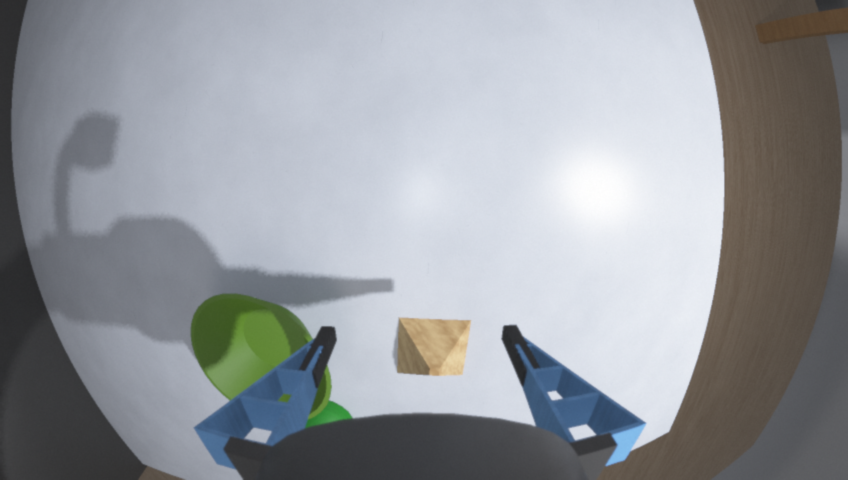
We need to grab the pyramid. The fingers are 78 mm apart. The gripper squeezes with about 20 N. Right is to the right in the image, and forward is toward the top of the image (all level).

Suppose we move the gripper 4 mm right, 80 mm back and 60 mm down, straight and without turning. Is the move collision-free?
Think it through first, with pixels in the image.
Path of the gripper's tip: (419, 335) to (424, 379)
Height above the table: 66 mm to 6 mm
Nothing is in the way.
Answer: Yes.
